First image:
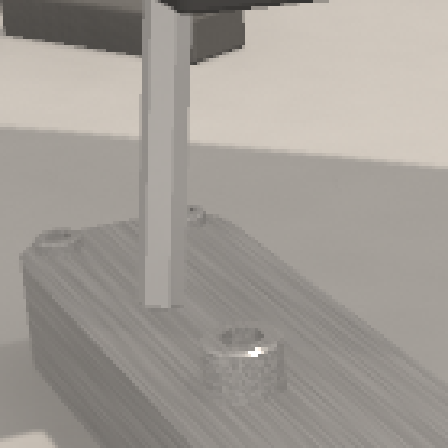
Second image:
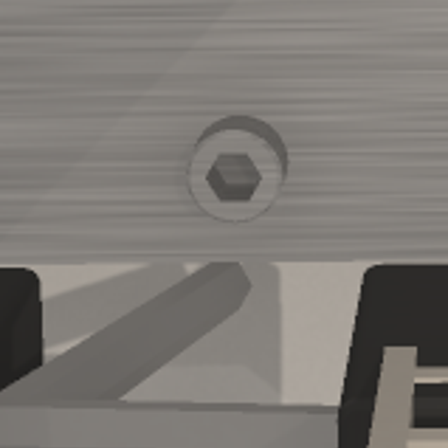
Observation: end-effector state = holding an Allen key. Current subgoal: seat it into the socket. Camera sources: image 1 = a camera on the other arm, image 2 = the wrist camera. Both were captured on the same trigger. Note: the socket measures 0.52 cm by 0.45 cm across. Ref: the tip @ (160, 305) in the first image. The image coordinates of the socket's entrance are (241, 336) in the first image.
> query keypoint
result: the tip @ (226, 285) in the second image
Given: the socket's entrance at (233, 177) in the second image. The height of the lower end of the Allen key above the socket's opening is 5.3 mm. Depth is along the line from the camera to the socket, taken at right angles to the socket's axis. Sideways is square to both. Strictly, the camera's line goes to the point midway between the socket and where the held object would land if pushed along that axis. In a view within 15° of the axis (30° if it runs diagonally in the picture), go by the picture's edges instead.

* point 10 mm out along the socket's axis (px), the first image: (234, 247)
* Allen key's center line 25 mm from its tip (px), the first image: (166, 58)
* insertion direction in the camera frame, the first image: [0.02, 0.93, 0.36]
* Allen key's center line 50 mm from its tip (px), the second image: (52, 403)
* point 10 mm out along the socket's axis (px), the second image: (221, 208)
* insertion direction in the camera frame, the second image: [-0.01, -0.18, 0.98]
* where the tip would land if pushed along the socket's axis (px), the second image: (232, 266)
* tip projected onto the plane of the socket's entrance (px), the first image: (164, 353)

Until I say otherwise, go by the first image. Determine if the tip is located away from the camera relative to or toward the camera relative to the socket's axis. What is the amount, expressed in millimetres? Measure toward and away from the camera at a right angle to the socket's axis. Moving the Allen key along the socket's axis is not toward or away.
toward, 2.5 mm

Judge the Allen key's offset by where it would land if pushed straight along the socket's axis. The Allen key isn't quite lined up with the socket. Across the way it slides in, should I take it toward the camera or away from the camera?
away

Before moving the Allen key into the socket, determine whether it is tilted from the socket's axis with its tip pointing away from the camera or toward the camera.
toward

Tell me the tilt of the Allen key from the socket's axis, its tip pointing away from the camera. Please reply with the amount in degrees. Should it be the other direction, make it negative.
-9

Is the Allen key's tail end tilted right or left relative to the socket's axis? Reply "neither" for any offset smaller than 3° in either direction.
right

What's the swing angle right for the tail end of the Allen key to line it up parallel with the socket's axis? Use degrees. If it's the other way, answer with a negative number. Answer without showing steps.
-6
